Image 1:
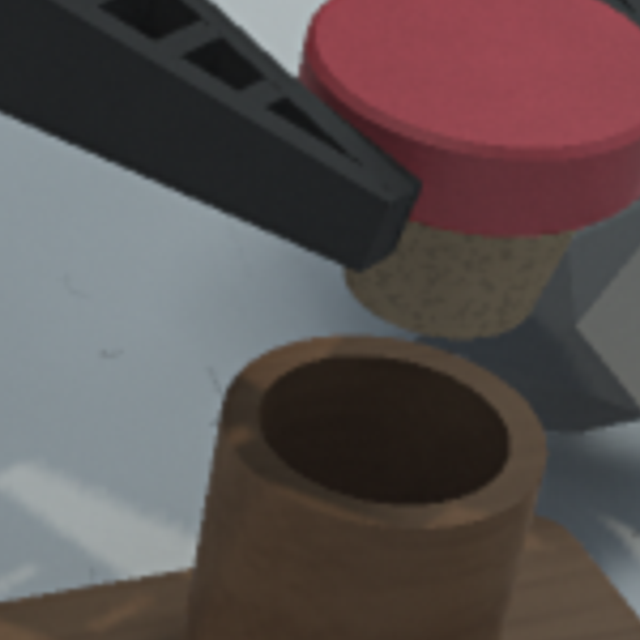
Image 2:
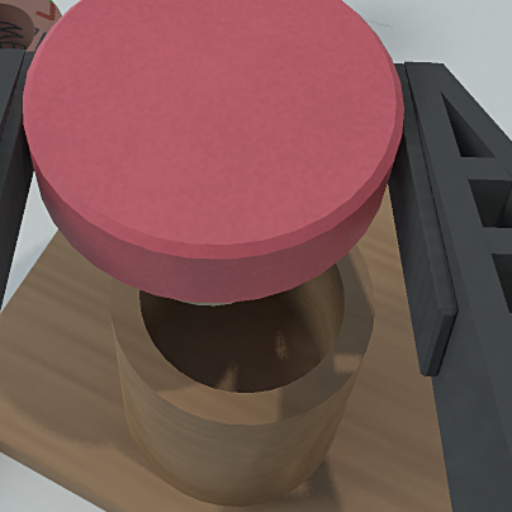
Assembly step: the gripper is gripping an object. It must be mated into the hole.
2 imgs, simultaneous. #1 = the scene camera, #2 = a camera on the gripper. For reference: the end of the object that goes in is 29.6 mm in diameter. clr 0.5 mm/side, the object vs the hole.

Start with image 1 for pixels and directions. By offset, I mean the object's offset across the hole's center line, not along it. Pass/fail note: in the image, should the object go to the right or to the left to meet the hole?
To the left

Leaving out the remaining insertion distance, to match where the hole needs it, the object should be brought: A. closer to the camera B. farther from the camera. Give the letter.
A

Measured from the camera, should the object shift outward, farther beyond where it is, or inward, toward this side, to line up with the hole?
Inward
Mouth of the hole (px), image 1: [384, 428]
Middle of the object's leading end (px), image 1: [439, 283]
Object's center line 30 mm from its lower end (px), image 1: [490, 57]
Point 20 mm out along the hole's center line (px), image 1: [414, 288]
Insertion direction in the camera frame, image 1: [-0.06, 0.72, 0.69]
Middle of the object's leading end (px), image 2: [208, 227]
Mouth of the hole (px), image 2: [241, 291]
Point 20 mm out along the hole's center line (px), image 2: [248, 222]
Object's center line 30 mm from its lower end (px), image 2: [212, 86]
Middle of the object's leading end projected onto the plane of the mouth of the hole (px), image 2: [206, 290]
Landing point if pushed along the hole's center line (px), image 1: [411, 412]

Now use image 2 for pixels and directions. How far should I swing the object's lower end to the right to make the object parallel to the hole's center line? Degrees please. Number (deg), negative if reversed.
0
